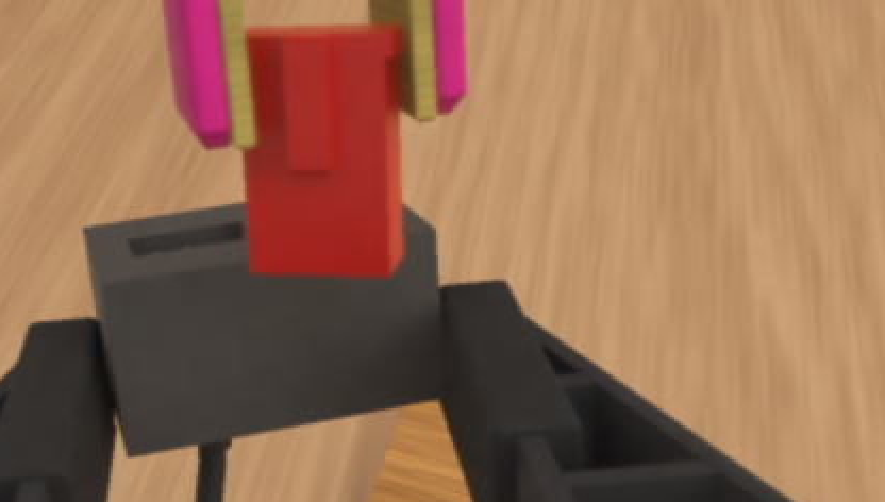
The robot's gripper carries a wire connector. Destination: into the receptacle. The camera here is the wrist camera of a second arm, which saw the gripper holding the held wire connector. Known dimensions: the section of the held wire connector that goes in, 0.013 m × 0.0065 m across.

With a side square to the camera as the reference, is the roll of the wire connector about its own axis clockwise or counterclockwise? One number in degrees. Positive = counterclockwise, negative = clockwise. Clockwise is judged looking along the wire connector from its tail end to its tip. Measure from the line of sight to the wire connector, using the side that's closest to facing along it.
-14
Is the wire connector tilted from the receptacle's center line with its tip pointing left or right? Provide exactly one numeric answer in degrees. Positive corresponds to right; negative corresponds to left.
-3
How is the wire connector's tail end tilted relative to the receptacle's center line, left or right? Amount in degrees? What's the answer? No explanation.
3° right
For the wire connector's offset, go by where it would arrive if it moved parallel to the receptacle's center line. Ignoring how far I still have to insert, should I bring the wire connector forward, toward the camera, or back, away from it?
I should bring it back.
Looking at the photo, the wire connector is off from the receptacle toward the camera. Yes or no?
Yes
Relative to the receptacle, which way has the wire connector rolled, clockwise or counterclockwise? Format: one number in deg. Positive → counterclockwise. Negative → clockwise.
-28
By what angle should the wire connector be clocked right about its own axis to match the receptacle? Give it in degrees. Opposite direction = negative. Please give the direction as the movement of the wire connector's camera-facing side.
28
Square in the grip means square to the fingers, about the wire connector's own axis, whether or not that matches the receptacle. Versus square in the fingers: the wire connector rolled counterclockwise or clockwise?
clockwise
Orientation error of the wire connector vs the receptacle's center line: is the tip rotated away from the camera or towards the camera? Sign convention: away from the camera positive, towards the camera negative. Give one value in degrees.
-2
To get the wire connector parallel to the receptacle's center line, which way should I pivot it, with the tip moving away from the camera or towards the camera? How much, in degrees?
2° away
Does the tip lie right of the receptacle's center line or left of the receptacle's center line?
right
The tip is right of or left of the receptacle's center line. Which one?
right
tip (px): [327, 266]
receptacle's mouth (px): [188, 238]
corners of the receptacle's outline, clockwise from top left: [126, 239], [240, 221], [252, 237], [133, 257]
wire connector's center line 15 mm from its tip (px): [320, 104]
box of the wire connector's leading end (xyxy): [250, 255, 403, 279]
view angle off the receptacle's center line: 73°
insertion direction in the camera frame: [0.10, 0.93, 0.36]
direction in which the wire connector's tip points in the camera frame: [0.06, 0.94, 0.33]
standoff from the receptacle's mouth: 4.7 mm
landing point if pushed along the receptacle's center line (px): [331, 314]
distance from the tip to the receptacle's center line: 31.8 mm
